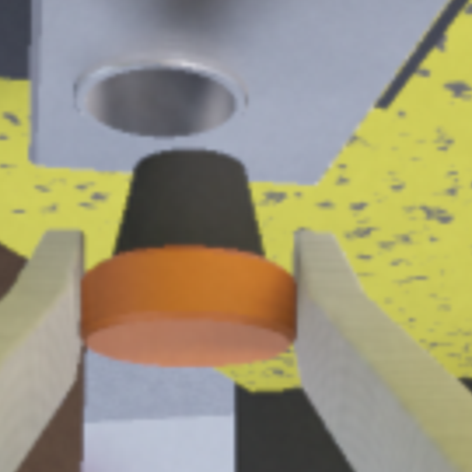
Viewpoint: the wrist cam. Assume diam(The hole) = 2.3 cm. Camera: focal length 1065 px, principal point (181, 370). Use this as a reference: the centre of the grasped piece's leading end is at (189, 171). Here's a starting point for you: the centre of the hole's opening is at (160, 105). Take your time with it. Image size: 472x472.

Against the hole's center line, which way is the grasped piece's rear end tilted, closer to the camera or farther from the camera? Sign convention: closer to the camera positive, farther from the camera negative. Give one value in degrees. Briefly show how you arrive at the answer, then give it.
Leading end at (189, 171)
20 mm back along its center line: (188, 300)
If it were straight, that would be at (188, 300)
The difference has a component of 0.0 px closer to the camera
At about 1.89 px/mm, that's 0.0 / 1.89 = 0.0 mm
Its rear end leans asin(0.0 / 20) = 0° that way
Answer: 0
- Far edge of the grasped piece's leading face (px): (188, 192)
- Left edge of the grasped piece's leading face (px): (133, 170)
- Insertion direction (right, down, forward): [0.01, -0.98, 0.21]
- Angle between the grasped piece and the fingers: 49 degrees
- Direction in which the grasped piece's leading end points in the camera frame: [0.01, -0.98, 0.21]
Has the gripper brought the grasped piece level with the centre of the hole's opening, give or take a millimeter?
No
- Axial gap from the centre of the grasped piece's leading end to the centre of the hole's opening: 10.6 mm
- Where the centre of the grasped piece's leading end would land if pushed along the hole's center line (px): (190, 105)
